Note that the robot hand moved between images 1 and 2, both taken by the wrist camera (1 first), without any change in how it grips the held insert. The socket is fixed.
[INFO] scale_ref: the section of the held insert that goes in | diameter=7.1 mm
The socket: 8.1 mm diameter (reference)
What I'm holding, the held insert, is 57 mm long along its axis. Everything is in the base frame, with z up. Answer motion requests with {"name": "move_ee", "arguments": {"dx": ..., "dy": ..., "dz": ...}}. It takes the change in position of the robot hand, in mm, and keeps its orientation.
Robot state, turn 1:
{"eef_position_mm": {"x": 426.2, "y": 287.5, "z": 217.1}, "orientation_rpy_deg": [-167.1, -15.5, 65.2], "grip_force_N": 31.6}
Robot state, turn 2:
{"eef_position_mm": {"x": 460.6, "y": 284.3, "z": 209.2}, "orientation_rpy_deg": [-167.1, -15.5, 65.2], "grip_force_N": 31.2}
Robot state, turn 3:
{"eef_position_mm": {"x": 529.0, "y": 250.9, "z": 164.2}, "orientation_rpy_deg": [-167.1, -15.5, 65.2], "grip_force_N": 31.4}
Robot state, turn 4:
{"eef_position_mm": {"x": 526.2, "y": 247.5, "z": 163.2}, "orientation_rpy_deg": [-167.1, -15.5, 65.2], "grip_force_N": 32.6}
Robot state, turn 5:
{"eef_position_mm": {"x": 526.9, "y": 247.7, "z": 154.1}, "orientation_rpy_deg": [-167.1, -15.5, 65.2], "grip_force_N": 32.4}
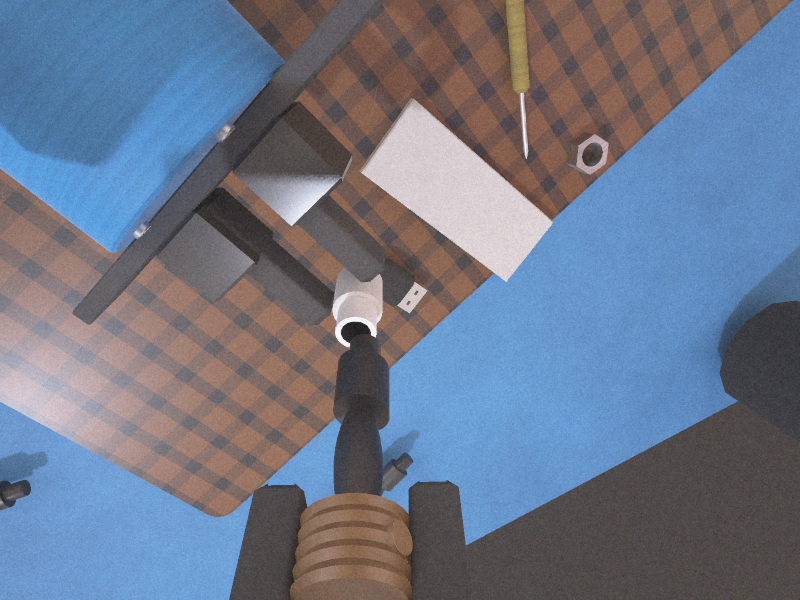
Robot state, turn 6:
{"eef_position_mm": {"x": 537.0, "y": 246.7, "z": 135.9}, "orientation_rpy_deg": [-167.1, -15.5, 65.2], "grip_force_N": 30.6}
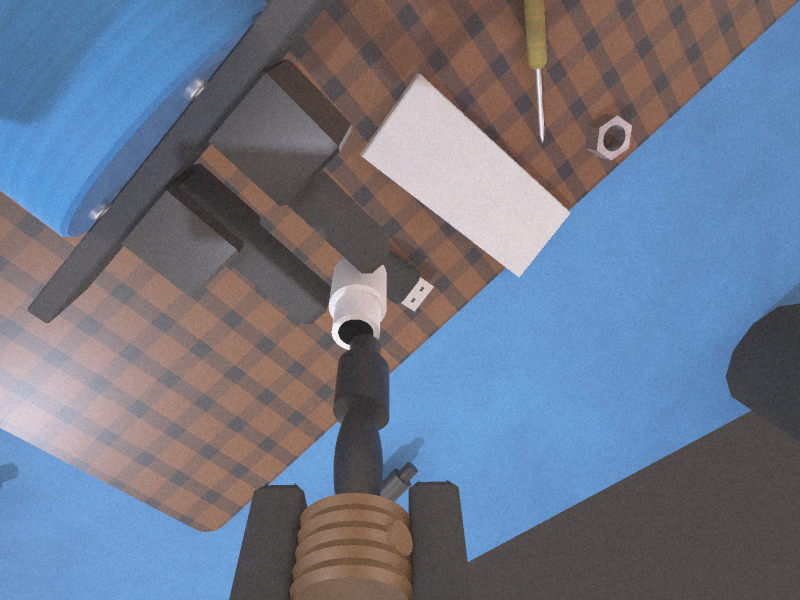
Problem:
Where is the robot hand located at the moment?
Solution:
{"x": 537.0, "y": 246.7, "z": 135.9}

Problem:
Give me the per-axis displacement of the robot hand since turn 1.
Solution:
{"x": 110.8, "y": -40.8, "z": -81.2}

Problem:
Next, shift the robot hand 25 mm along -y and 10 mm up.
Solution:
{"name": "move_ee", "arguments": {"dx": 0.0, "dy": -25.0, "dz": 10.0}}
